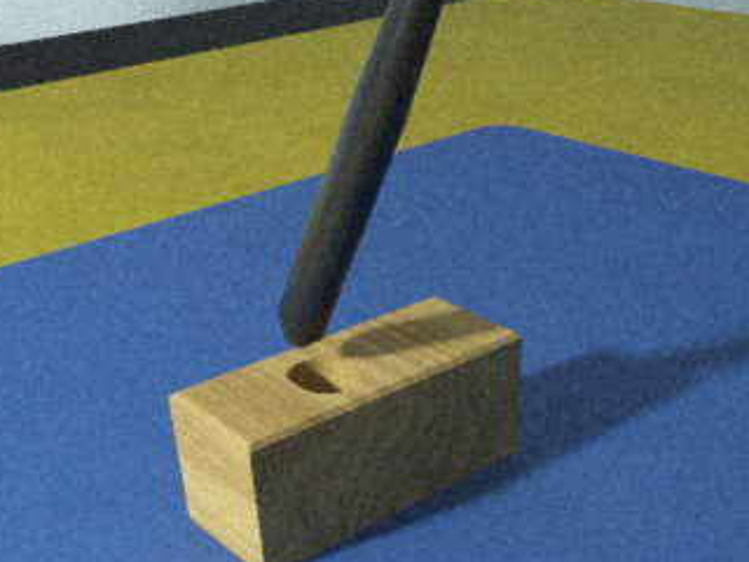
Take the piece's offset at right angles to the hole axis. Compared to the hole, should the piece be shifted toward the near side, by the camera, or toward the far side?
Toward the near side, 8.4 mm.
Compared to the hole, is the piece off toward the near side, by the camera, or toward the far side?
Toward the far side, 8.4 mm.
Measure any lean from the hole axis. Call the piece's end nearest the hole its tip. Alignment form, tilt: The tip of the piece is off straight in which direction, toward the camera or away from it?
The tip is off straight by 8° away from the camera.
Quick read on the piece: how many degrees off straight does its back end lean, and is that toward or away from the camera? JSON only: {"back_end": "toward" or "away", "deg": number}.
{"back_end": "toward", "deg": 8}
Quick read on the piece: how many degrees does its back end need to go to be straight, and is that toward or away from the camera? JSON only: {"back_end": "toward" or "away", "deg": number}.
{"back_end": "away", "deg": 8}
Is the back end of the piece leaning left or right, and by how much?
Right, 22°
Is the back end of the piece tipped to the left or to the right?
right
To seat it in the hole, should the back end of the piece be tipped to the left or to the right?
left
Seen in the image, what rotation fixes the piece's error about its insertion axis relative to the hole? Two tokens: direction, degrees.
anticlockwise 24
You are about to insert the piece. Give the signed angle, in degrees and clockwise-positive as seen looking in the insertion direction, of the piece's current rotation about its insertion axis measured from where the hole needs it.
+24°
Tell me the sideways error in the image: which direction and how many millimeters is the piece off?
Left, 5.8 mm
